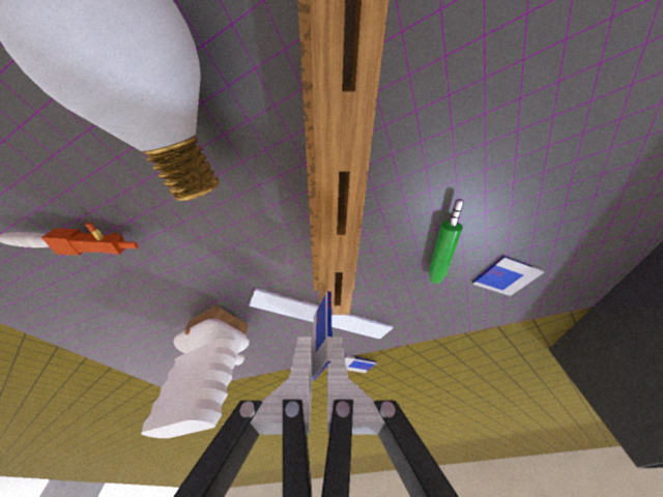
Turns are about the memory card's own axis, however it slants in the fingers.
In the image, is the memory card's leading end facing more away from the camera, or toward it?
away

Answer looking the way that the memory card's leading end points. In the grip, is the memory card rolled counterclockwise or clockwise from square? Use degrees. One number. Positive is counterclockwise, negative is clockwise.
-18.1

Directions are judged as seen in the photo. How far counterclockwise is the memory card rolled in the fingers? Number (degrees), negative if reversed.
-18.1

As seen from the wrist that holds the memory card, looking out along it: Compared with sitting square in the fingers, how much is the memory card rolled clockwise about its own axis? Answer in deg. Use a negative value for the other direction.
18.1

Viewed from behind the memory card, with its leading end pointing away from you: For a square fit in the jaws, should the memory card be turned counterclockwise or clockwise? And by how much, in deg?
18.1° counterclockwise
